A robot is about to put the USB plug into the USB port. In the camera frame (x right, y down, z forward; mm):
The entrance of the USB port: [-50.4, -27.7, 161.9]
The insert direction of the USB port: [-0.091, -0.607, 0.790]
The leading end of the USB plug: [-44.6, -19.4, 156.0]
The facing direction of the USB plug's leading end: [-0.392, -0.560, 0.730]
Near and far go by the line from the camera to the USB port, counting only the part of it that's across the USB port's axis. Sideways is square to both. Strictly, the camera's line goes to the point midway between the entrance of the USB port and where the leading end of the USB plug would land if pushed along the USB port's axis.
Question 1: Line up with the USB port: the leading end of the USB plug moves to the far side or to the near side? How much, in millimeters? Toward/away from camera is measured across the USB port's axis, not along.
near side, 0.7 mm

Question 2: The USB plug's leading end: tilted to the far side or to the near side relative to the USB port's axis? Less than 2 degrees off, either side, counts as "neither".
far side

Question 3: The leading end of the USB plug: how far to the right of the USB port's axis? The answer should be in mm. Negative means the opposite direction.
5.7

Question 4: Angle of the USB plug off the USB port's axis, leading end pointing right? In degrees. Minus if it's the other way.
-16
